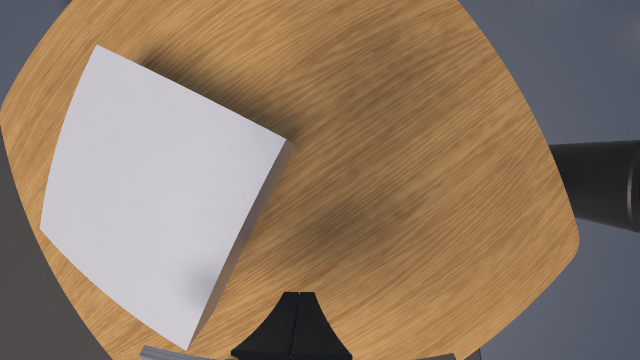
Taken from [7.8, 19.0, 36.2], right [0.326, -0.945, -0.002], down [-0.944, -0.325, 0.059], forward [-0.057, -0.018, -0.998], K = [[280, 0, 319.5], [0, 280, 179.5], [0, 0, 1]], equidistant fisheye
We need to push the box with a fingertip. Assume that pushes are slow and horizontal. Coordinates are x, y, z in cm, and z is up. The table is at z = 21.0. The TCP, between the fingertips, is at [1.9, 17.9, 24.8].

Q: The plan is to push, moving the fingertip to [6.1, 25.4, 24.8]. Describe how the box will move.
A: It slides, and turns counterclockwise by about 25° (seen from above).

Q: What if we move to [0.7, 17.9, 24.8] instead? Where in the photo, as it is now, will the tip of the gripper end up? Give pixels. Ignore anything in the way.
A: [291, 318]

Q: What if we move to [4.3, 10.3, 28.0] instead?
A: [496, 323]
